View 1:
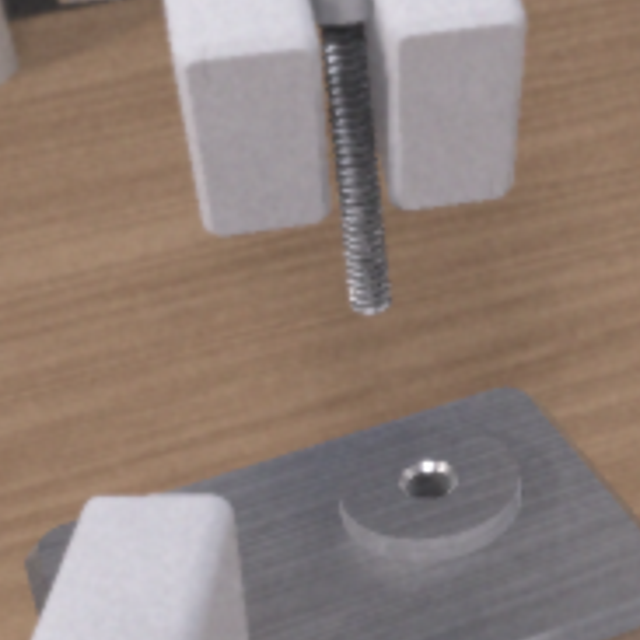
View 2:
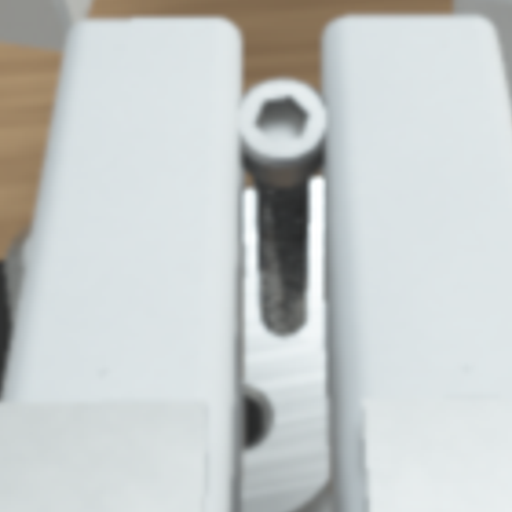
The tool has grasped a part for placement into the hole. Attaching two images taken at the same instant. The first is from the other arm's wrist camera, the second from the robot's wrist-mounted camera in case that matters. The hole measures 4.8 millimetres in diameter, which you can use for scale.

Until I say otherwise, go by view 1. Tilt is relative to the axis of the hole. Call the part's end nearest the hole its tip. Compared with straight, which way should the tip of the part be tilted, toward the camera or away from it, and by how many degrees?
Away from the camera, 2.6°
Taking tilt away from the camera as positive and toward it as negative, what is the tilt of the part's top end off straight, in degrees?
+2.6°
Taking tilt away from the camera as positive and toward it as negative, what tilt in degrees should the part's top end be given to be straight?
-2.6°
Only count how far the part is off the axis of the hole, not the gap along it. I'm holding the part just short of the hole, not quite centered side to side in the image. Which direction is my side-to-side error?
Leftward.
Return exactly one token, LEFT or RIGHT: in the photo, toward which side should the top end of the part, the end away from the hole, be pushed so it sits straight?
LEFT
